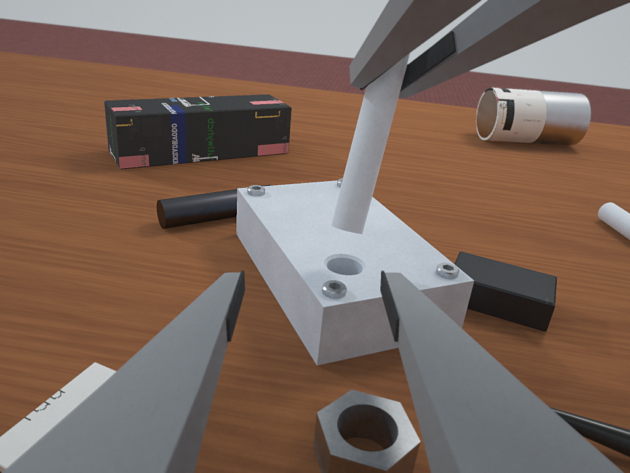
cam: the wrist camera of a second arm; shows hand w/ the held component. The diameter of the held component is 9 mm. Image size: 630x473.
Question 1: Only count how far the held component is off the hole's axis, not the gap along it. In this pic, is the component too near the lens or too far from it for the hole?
Too near

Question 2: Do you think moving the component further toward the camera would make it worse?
Yes

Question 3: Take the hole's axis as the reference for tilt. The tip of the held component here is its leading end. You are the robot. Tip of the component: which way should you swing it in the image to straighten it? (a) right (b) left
a

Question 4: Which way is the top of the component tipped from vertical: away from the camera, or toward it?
away

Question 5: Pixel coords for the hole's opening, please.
(344, 264)

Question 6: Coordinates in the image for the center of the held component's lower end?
(346, 229)

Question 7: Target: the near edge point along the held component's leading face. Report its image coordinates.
(347, 231)

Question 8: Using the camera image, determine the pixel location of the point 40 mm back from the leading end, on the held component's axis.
(384, 85)

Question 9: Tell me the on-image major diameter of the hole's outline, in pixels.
36 px

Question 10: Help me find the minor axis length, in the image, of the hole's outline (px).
18 px

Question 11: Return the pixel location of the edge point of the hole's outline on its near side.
(343, 273)

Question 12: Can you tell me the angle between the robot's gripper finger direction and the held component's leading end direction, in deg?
64°

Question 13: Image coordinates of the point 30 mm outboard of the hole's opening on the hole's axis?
(357, 166)

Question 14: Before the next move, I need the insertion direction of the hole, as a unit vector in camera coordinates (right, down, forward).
[-0.08, 0.89, 0.45]

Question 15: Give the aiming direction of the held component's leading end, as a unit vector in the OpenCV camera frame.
[-0.24, 0.96, 0.11]

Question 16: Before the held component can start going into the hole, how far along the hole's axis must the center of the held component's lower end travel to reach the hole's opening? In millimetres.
12 mm

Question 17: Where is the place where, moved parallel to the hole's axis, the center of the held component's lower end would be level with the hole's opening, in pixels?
(342, 266)

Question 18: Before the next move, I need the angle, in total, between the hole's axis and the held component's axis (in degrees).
22°
